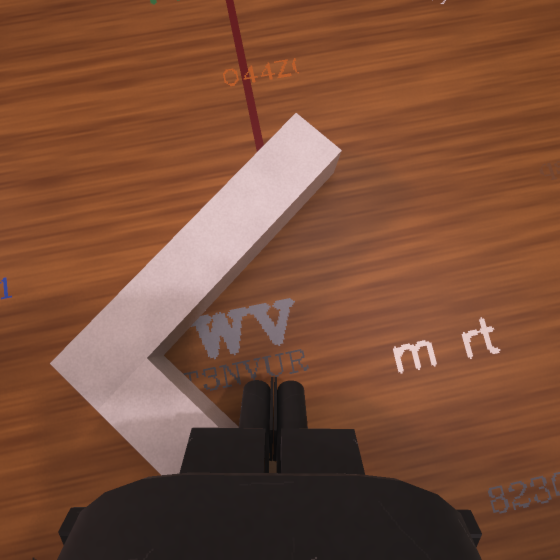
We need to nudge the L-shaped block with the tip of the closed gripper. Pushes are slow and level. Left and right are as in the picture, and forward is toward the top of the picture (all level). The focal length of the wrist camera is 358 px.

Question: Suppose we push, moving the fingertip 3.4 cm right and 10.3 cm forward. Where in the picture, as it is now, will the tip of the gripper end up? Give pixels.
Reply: [362, 116]

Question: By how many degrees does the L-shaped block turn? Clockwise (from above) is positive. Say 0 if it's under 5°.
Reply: 0

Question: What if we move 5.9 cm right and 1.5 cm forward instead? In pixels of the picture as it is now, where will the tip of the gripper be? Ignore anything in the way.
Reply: [441, 346]
